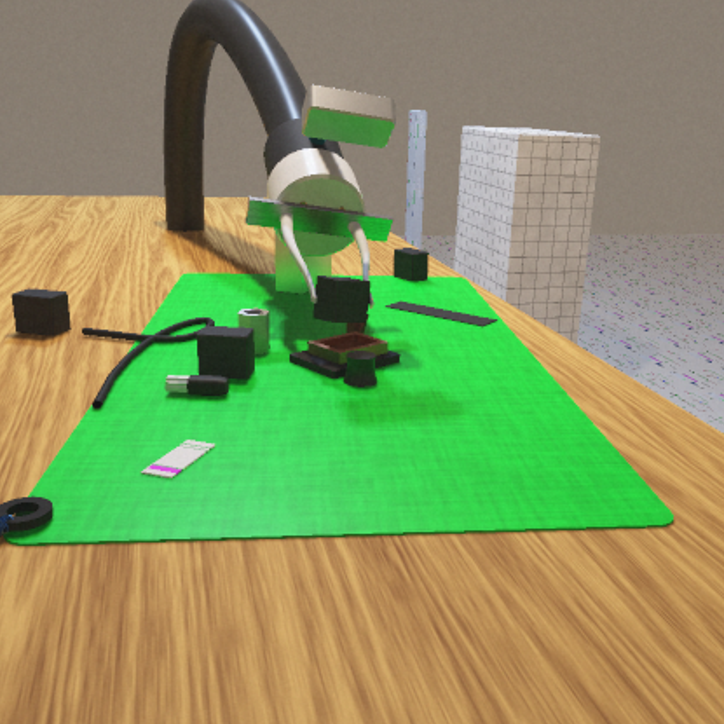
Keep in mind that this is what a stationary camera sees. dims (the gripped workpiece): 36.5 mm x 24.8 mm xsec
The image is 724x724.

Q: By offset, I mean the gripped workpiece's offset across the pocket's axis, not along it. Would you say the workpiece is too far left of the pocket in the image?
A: Yes

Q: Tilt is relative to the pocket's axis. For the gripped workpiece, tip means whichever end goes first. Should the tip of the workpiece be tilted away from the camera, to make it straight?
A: Yes

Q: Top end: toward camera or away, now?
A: away

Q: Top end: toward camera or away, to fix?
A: toward

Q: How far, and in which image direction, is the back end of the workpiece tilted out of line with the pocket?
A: 6° to the right

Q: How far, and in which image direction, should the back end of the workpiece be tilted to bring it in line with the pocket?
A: 6° to the left
